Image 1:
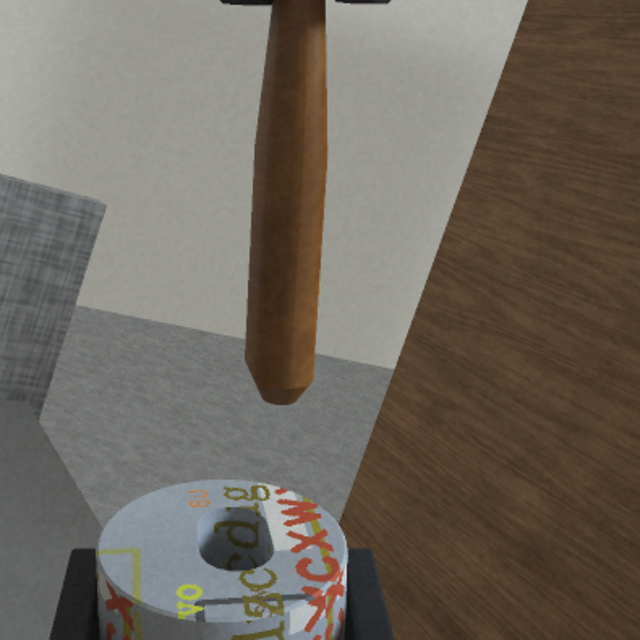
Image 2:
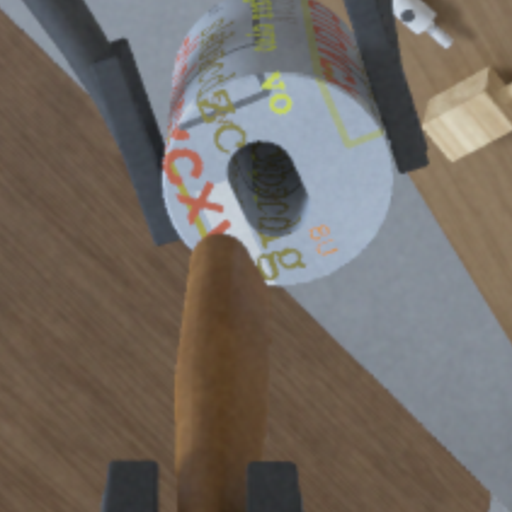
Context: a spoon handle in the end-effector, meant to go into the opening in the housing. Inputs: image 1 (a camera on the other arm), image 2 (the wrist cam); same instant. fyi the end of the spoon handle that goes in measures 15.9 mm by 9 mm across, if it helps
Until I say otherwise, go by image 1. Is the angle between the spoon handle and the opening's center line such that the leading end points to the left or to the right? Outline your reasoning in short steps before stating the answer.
Leading end at (276, 392)
50 mm back along its center line: (294, 64)
If it were straight, that would be at (279, 64)
The difference has a component of 15.6 px to the right
At about 7.05 px/mm, that's 15.6 / 7.05 = 2.2 mm
Its rear end leans asin(2.2 / 50) = 3° that way, so its leading end points to the left
Answer: left

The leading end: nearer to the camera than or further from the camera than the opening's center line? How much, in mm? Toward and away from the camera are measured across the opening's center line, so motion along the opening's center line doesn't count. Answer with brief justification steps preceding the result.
Image 1: leading end at (276, 392), opening at (234, 537)
Image 2: leading end at (232, 265), opening at (268, 189)
Let g be the gap along the axis, d the offset away from image 1's camera, and s the offset to the right in image 1
s ≈ 6.6 mm
In image 1 it looks 21.2 mm out along the axis: 0.85 g + 0.53 d - 0.01 s = 21.2
In image 2 it looks 11.3 mm out along the axis: 0.41 g + 0.89 d + 0.19 s = 11.3
Solving: g = 25.2 mm, d = -0.3 mm
Answer: nearer, 0.3 mm

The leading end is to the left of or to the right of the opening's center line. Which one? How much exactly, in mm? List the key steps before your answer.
Leading end at (276, 392), opening at (234, 537)
Gap along the axis ≈ 25.3 mm
Pushed straight in, it lands at (275, 539)
Its miss has a component of 41.1 px to the right
Scale that way ≈ 6.21 px/mm
Offset = 41.1 / 6.21 = 6.6 mm
Answer: right, 6.6 mm
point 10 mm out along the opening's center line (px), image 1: (234, 480)
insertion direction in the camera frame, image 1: [0.01, 0.97, 0.23]
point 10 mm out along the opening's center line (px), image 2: (270, 214)
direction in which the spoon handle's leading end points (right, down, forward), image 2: [0.05, -0.29, 0.96]
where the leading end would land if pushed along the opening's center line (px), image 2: (231, 197)
